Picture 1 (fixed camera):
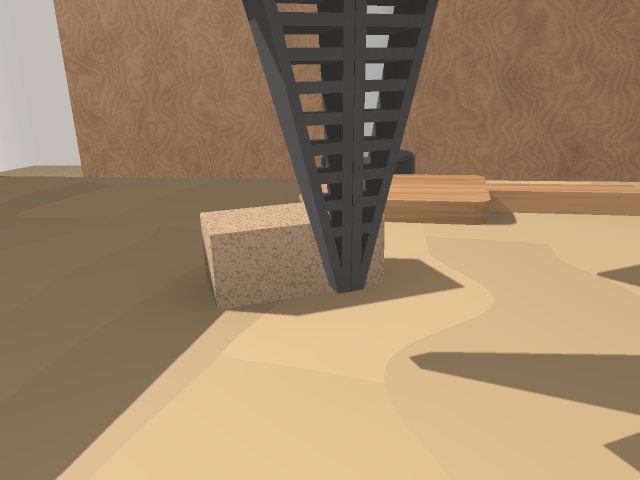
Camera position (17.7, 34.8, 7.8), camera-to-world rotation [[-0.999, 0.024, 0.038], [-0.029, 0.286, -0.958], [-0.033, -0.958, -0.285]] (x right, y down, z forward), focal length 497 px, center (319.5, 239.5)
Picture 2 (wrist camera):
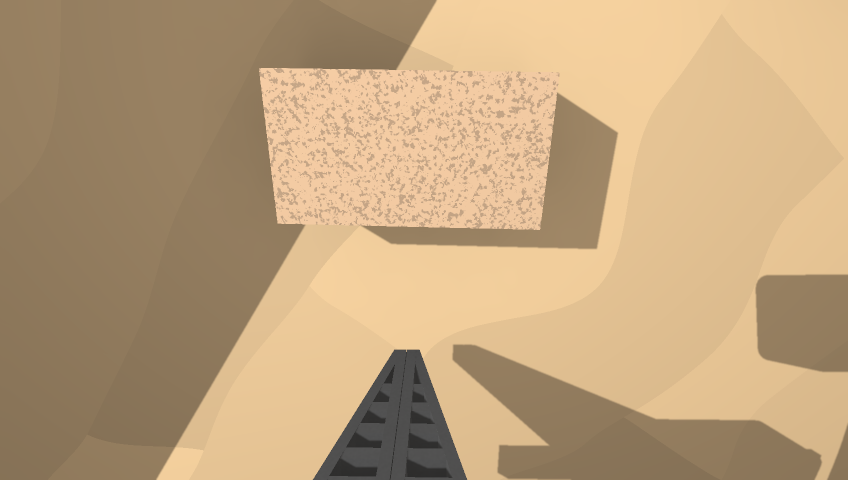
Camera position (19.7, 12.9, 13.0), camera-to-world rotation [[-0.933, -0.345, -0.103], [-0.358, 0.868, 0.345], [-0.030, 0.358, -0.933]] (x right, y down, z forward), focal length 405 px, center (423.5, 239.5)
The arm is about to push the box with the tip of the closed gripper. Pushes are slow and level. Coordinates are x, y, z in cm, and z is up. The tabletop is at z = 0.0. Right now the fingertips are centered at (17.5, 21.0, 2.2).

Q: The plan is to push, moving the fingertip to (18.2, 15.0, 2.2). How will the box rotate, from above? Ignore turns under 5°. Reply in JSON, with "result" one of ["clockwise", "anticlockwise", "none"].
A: {"result": "anticlockwise"}
